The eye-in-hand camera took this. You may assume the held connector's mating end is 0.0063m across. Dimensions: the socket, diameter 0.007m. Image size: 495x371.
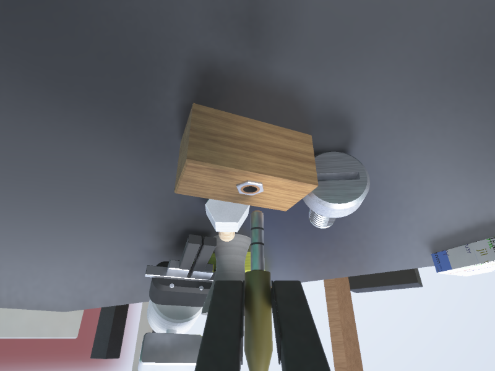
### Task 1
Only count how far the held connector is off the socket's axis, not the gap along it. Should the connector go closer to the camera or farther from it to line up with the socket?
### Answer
Closer

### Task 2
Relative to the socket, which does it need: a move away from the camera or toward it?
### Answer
toward

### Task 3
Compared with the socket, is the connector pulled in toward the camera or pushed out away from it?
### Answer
Pushed out

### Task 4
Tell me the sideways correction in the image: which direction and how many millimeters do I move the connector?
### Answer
Left, 3.2 mm

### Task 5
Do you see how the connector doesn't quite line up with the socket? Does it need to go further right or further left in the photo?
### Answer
It needs to go further left.
